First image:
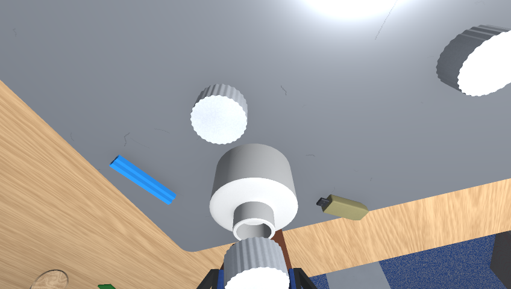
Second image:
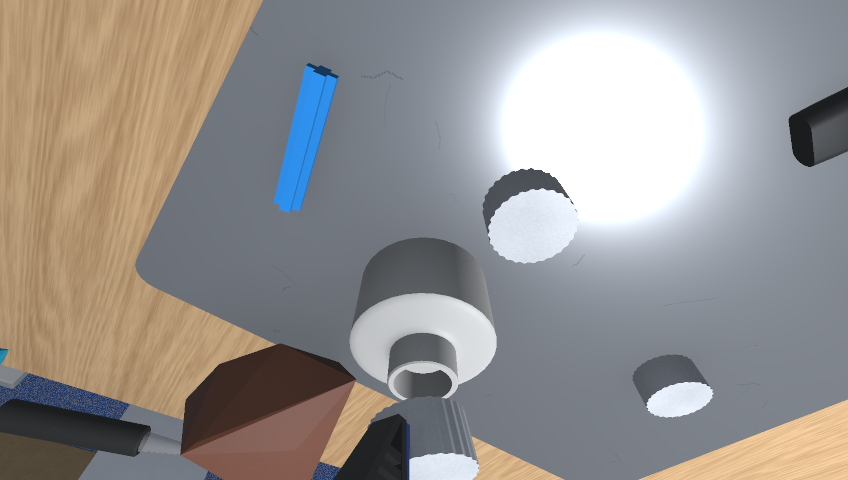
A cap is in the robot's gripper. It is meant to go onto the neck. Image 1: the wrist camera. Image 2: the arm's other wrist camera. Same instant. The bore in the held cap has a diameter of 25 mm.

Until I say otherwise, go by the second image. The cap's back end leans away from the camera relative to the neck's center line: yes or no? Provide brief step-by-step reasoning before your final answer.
If it were straight, the cap would be seen about 61° from end-on
It's seen about 64° from end-on
Its back end leans 64 - 61 = 3° away from the camera, so its leading end points toward the camera
Answer: yes
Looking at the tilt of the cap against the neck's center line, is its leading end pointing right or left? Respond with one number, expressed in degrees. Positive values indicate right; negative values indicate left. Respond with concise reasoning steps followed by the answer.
Leading end at (416, 423)
10 mm back along its center line: (422, 458)
If it were straight, that would be at (416, 458)
The difference has a component of 6.1 px right
At about 3.48 px/mm, that's 6.1 / 3.48 = 1.8 mm
Its back end leans asin(1.8 / 10) = 10° that way, so its leading end points left
Answer: -10
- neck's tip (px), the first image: (253, 232)
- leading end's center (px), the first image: (253, 257)
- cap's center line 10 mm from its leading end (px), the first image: (256, 276)
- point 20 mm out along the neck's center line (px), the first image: (254, 269)
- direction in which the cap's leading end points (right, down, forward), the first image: [-0.12, -0.46, 0.88]
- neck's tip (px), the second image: (422, 384)
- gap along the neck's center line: 13.3 mm
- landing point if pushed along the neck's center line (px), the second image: (417, 385)
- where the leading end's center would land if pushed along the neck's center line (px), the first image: (253, 234)
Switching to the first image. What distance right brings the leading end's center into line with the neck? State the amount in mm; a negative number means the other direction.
+0.4
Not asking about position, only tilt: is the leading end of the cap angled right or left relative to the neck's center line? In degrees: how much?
left, 7°
